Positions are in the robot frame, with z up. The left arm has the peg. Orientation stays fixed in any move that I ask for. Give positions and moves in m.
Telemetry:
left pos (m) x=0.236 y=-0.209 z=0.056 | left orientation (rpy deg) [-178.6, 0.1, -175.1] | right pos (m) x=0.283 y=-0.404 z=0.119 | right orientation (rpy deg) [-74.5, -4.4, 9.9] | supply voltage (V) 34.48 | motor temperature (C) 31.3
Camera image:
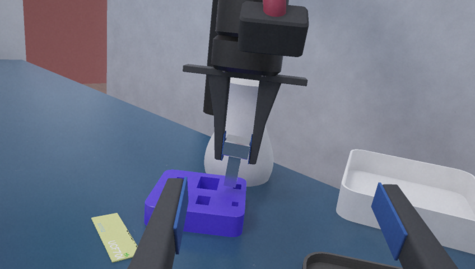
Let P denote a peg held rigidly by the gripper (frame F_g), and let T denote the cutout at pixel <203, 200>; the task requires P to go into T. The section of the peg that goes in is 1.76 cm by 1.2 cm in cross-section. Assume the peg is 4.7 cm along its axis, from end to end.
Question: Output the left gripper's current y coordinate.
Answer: -0.209
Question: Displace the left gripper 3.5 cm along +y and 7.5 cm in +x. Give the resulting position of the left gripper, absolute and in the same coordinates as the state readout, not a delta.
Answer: x=0.311 y=-0.174 z=0.056
